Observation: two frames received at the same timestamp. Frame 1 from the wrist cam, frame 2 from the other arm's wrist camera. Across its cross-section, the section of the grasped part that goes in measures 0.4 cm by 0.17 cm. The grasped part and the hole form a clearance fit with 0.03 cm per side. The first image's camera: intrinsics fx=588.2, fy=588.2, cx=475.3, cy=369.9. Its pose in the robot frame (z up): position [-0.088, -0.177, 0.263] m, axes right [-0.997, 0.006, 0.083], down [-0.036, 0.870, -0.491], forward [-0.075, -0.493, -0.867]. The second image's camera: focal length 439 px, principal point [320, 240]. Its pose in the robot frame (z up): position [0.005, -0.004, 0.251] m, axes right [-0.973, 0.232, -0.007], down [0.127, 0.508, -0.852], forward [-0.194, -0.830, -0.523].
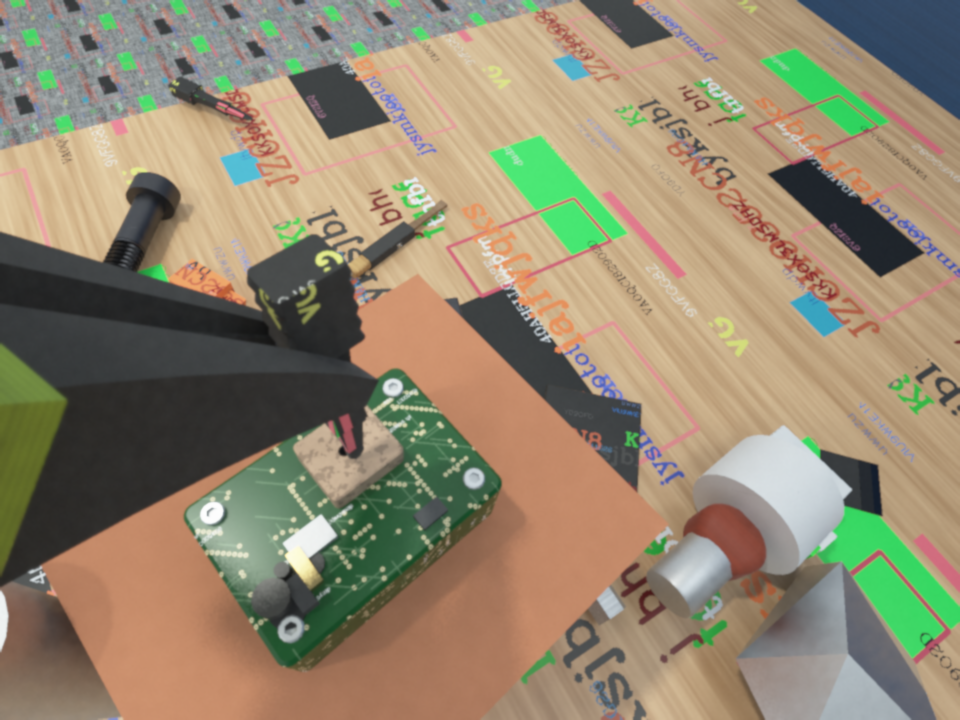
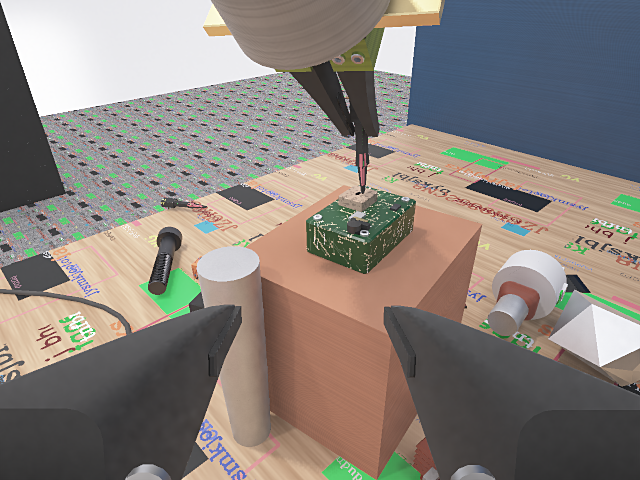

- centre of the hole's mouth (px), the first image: [348, 447]
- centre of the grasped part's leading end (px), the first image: [357, 456]
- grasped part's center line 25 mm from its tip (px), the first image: [338, 398]
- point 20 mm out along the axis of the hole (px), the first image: [337, 407]
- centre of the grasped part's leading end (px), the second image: [363, 193]
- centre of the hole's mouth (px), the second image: [358, 193]
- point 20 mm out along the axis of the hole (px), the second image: [359, 161]
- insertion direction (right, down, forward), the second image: [0.01, 0.85, 0.52]
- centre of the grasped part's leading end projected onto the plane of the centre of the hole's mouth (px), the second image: [363, 194]
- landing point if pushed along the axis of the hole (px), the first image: [357, 457]
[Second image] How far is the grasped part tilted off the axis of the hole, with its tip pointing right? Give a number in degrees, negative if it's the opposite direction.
+3.8
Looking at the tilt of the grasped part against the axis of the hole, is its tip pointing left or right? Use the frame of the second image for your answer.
right
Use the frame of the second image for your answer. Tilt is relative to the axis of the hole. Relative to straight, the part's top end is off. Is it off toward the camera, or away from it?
away
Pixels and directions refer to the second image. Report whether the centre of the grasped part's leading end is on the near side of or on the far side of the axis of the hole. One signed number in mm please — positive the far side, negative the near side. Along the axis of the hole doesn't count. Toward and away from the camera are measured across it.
-1.4
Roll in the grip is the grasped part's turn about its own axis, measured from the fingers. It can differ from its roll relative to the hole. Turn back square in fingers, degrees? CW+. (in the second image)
-12.0°
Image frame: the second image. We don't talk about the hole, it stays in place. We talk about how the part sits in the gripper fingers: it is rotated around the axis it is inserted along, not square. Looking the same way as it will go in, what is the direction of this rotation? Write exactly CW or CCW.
CW
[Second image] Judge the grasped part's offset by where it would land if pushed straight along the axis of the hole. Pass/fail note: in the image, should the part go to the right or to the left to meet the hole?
To the left
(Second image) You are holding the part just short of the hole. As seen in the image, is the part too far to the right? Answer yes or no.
Yes
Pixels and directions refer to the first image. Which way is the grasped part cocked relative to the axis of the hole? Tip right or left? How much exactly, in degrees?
1.5° right
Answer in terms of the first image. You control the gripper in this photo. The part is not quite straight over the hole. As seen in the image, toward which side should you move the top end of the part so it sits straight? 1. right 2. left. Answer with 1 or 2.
1
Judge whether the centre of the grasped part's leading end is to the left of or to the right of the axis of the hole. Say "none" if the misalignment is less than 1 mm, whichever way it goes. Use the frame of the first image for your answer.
right
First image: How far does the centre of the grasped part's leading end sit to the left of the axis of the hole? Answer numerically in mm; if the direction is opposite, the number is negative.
-1.3
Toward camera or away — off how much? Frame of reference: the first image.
2.8 mm toward the camera.
